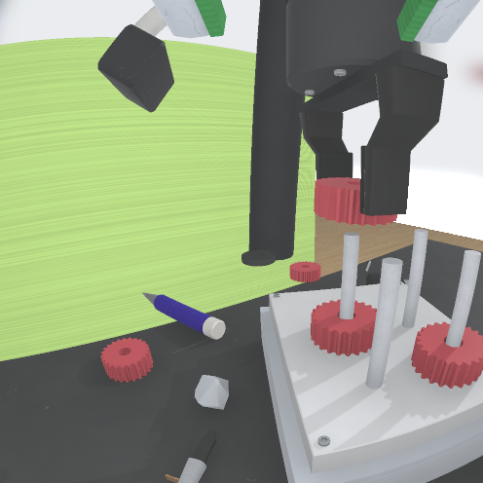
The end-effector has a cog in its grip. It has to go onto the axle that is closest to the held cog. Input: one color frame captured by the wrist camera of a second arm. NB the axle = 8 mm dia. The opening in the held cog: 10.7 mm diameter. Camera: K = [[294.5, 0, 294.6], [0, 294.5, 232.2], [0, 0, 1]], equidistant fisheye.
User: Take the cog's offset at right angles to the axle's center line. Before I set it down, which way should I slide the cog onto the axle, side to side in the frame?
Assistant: Left
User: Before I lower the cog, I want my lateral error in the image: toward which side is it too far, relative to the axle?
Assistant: The right.
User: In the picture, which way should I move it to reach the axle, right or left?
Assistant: left
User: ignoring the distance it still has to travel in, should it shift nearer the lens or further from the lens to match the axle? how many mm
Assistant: further from the lens, 8.2 mm
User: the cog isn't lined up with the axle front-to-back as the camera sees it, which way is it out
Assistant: forward, toward the camera
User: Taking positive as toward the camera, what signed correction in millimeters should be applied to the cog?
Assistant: -8.2 mm
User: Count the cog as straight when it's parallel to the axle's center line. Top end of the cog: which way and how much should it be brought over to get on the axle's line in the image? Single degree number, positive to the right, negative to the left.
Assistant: -2°
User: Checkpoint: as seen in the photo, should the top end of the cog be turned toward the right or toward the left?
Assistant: left
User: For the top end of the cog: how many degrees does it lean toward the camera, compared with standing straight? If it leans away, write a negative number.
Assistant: +4°
